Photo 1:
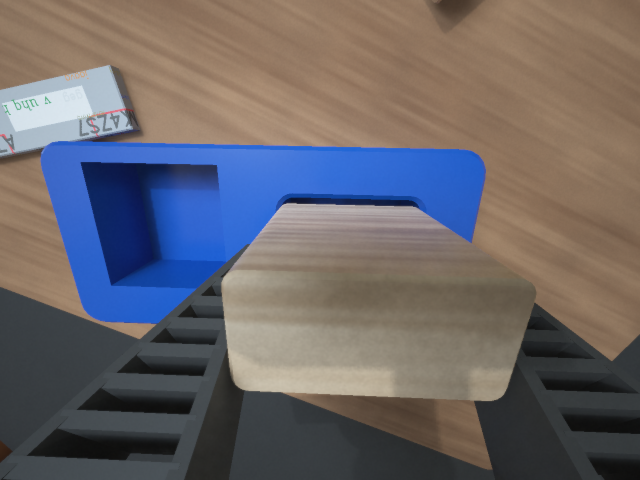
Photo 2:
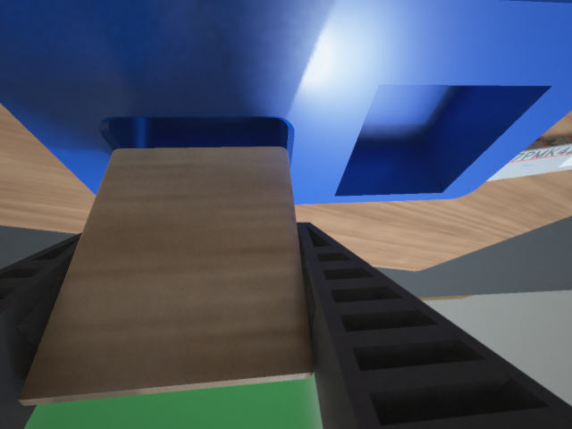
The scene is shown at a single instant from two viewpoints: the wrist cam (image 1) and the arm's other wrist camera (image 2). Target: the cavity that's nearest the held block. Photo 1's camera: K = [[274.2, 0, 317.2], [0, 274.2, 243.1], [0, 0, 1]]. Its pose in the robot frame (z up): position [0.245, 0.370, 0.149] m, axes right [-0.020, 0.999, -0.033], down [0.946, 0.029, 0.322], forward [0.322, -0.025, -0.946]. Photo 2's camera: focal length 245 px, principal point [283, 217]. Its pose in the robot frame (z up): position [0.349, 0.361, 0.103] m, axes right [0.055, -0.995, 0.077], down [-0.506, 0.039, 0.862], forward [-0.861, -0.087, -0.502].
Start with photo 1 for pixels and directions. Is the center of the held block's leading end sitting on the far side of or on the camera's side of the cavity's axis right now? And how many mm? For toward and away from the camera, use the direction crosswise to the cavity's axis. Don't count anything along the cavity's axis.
Camera's side, 1 mm
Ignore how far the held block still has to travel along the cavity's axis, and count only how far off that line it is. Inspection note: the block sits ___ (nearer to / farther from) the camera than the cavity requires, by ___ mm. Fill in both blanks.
Nearer to, 1 mm
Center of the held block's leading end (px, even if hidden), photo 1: [347, 238]
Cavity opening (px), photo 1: [349, 235]
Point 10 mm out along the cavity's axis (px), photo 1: [351, 243]
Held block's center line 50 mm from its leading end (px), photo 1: [363, 303]
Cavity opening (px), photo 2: [208, 157]
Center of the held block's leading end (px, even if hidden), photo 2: [210, 174]
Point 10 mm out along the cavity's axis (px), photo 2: [205, 177]
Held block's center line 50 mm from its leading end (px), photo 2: [196, 322]
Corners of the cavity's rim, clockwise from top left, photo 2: [99, 122], [290, 121], [284, 181], [143, 185]
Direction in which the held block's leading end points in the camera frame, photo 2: [-0.08, -0.86, 0.51]
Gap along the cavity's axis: 7 mm
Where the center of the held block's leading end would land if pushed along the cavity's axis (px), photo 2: [211, 159]
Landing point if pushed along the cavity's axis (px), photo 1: [346, 233]
